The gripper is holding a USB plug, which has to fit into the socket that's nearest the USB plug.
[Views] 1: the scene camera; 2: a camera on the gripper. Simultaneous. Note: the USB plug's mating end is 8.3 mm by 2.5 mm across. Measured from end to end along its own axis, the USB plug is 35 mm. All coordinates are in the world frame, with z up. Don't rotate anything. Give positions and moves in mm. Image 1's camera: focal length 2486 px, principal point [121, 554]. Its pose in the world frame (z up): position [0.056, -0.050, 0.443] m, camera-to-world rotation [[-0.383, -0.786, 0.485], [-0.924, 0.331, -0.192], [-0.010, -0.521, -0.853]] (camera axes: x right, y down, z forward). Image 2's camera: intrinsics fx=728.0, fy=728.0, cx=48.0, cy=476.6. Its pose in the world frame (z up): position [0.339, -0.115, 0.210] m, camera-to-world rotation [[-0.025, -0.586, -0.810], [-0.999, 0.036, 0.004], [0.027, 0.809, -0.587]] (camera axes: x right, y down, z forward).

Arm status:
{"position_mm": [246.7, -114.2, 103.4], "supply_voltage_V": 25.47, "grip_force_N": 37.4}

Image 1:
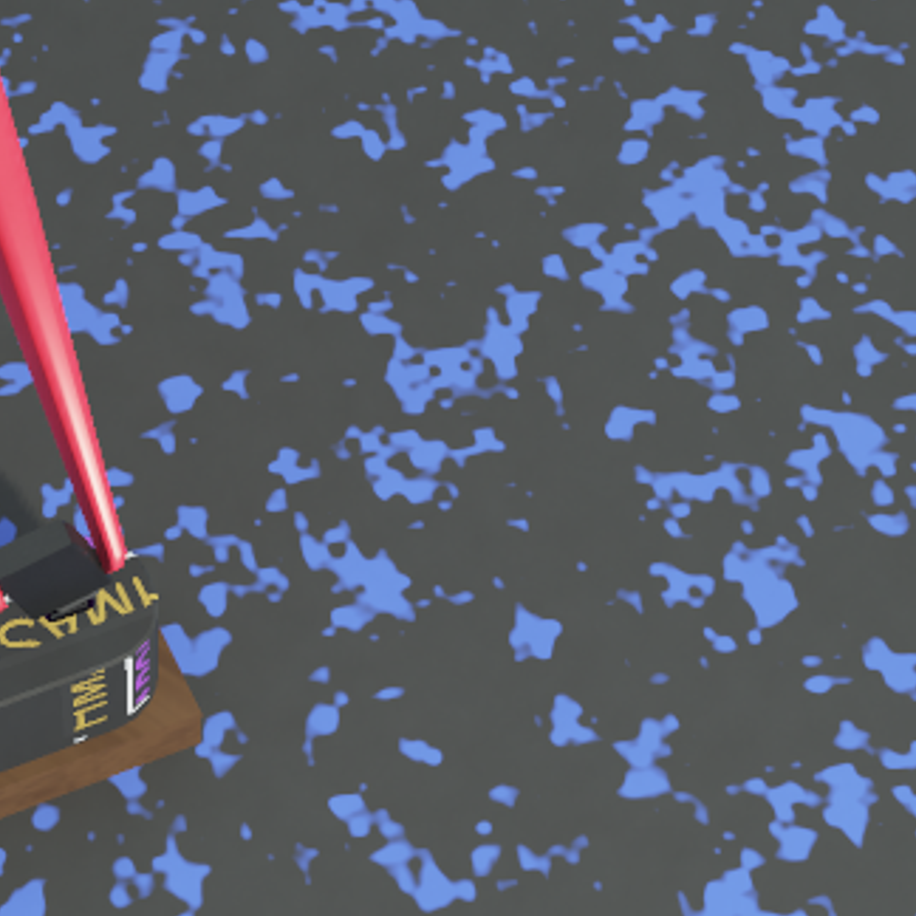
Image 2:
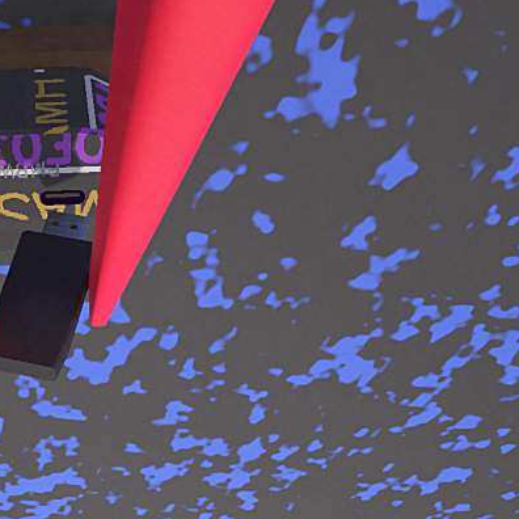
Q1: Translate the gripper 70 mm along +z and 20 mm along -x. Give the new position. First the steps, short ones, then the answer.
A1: Now at [246.7, -114.2, 103.4]
Move by [-20.0, 0.0, 70.0]
x: 246.7 - 20.0 = 226.7
y: -114.2 + 0.0 = -114.2
z: 103.4 + 70.0 = 173.4
So: [226.7, -114.2, 173.4]
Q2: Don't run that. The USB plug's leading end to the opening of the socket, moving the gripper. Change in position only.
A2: [1.2, 1.1, -4.6]
